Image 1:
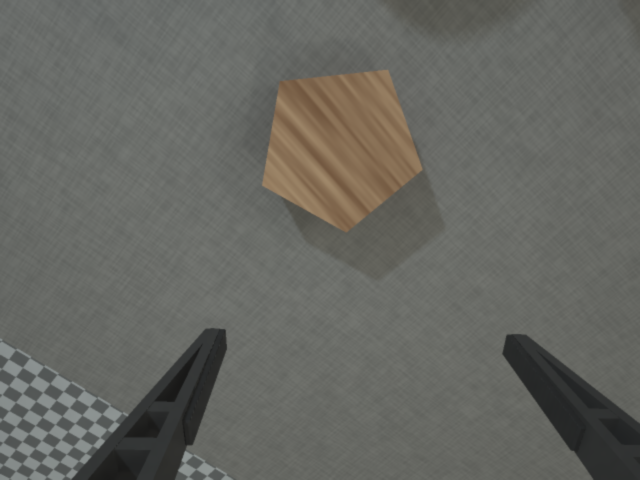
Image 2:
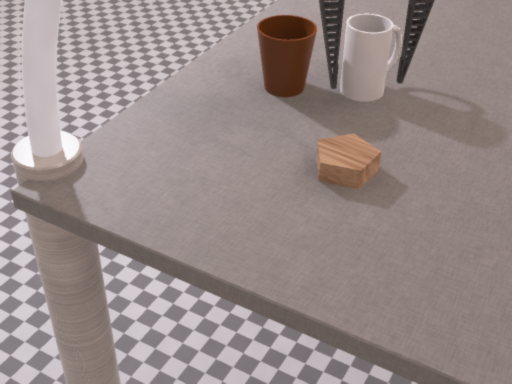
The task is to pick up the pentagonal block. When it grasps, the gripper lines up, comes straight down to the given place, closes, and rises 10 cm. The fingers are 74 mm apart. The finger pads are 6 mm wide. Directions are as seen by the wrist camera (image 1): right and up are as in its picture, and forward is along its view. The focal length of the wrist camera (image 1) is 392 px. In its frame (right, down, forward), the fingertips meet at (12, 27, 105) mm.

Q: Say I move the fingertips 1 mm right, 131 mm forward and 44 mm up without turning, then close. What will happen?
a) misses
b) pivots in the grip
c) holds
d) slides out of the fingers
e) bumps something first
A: d
